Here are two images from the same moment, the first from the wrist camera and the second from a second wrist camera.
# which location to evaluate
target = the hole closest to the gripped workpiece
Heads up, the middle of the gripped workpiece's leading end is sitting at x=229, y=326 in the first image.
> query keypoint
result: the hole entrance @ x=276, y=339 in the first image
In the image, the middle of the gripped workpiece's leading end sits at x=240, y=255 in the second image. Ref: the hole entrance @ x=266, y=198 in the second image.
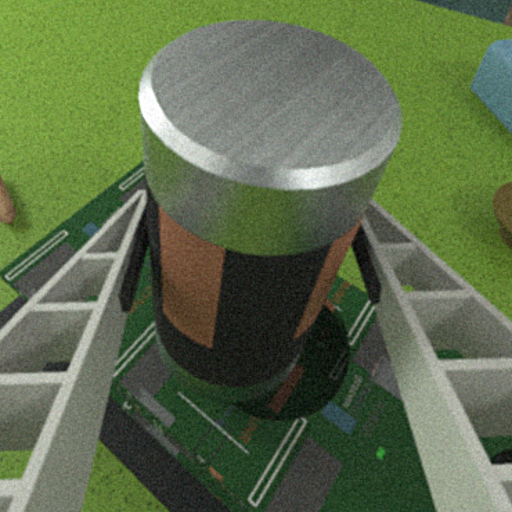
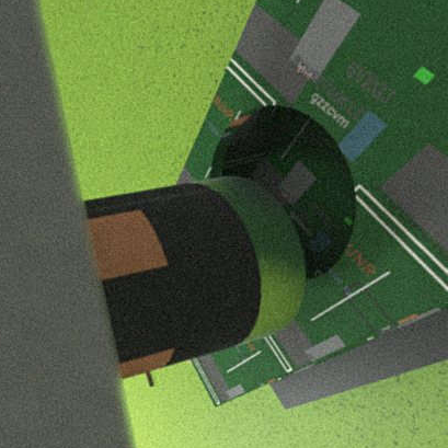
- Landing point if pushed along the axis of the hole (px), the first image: x=229, y=337
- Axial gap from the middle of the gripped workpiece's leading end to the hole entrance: 8.0 mm
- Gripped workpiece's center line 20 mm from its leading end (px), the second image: x=179, y=269
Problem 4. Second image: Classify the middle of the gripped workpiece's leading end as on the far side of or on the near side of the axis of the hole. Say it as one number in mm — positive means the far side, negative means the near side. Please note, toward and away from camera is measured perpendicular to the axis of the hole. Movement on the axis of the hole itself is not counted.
7.8
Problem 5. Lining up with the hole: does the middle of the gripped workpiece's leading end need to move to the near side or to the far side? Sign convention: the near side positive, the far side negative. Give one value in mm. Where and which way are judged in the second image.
7.8
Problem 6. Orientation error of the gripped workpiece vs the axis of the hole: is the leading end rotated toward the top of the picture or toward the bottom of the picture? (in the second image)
Down
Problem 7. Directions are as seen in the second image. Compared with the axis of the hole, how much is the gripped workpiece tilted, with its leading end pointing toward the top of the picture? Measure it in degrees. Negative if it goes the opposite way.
-4
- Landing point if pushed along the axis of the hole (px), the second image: x=263, y=248
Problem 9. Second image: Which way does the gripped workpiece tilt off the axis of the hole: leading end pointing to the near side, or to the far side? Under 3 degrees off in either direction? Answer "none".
none
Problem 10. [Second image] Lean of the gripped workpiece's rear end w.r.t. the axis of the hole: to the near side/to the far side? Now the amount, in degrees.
Near side, 2 degrees
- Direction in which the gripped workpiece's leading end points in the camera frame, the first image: [-0.10, 0.70, 0.71]
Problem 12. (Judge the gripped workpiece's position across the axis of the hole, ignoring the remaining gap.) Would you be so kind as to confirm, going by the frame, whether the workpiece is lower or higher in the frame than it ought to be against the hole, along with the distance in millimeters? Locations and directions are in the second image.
Lower, 13.4 mm
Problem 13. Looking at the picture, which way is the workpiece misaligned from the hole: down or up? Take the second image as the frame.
Down
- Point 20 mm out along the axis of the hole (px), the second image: x=204, y=215
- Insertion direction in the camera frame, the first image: [-0.03, 0.70, 0.71]
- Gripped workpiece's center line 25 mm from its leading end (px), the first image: x=236, y=286
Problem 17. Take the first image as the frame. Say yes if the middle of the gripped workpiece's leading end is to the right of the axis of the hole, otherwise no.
No
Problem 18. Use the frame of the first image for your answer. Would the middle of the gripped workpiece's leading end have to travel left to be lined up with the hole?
No
